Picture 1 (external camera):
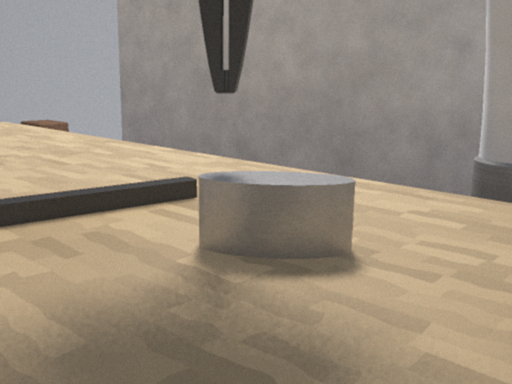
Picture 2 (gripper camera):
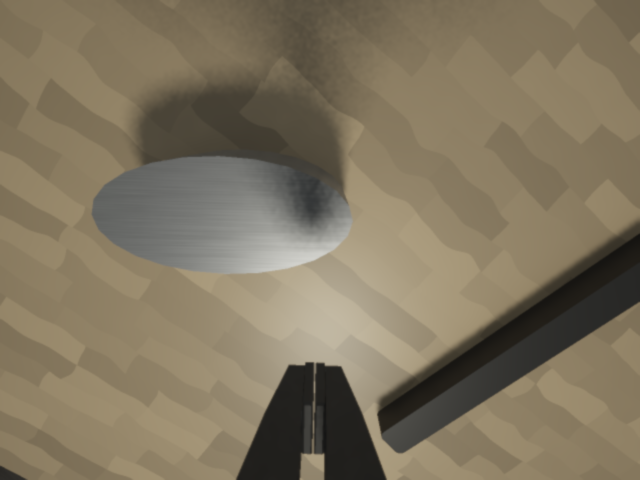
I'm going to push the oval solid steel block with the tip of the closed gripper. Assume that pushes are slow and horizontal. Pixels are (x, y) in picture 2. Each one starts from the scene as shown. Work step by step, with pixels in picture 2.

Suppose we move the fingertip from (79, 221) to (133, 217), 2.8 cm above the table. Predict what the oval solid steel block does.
Center of mass: (236, 205)
The line of the push goes through the center of mass.
That leaves almost no lever to turn it.
Answer: It slides along with almost no turn.

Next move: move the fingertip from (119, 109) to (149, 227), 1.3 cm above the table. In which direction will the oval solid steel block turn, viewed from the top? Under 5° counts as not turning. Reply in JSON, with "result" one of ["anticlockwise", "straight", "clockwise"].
Center of mass: (236, 205)
Looking along the push, its line passes 4.2 cm right of the center of mass.
Pushing on the right turns it counterclockwise.
Answer: {"result": "anticlockwise"}

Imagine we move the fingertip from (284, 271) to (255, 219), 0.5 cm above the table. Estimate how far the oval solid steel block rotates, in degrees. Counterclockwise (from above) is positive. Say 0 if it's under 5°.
Center of mass: (236, 205)
The line of the push goes through the center of mass.
That leaves almost no lever to turn it.
Answer: 0
